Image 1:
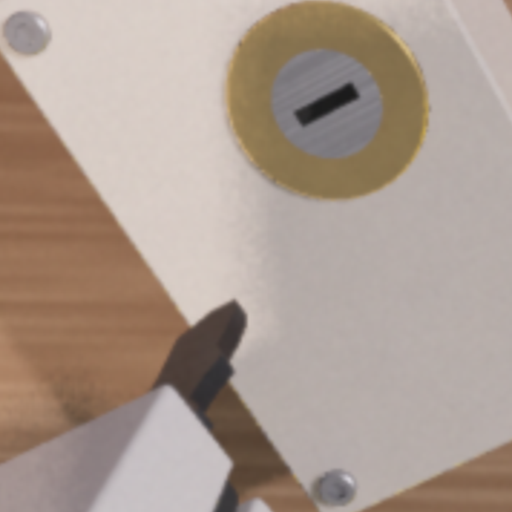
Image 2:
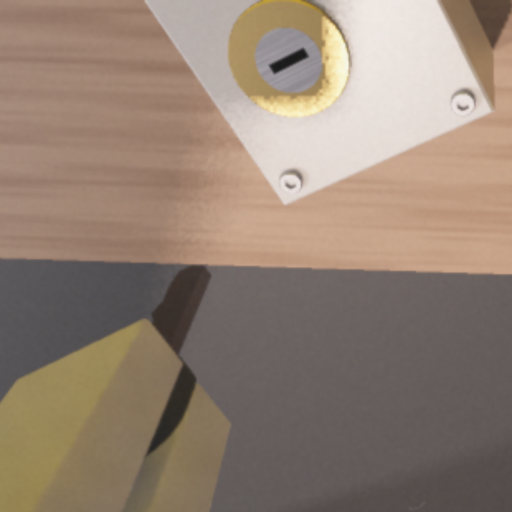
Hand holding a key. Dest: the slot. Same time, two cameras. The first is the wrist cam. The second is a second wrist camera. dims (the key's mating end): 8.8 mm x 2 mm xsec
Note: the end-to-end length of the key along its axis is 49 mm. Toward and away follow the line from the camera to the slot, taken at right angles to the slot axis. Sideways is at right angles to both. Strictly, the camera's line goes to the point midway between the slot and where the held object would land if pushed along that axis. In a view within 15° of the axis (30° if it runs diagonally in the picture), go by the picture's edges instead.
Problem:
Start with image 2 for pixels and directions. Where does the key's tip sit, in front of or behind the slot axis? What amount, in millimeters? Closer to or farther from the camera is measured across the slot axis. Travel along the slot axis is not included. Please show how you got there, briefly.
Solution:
Image 2: leading end at (189, 272), slot at (288, 60)
Image 1: leading end at (230, 312), slot at (326, 104)
Let g be the gap along the axis, d the offset away from image 2's camera, and s the offset to the right in image 2
s ≈ -3.2 mm
In image 2 it looks 36.7 mm out along the axis: 0.42 g + 0.91 d + 0.01 s = 36.7
In image 1 it looks 21.0 mm out along the axis: 0.32 g - 0.93 d + 0.16 s = 21.0
Solving: g = 78.8 mm, d = 4.0 mm
So: behind, 4.0 mm
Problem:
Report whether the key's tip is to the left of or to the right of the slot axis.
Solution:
left
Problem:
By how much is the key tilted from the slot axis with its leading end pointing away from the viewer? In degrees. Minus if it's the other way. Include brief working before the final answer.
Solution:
If it were straight, the key would be seen about 38° from end-on
It's seen about 32° from end-on
Its back end leans 38 - 32 = 6° toward the viewer, so its leading end points away from the viewer
So: 6
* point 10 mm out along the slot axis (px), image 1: (313, 125)
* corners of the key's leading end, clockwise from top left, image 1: (211, 309), (235, 297), (248, 315), (224, 326)
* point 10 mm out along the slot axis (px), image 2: (281, 79)
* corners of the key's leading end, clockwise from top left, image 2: (179, 271), (192, 264), (199, 274), (186, 281)
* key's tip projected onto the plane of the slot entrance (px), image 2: (269, 71)
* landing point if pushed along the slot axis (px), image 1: (359, 87)
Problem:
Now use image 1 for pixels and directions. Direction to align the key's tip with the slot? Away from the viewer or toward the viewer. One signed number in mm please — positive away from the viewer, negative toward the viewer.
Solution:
4.6
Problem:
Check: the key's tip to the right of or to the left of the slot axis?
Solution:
right
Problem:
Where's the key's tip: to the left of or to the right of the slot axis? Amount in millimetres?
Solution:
right, 2.5 mm
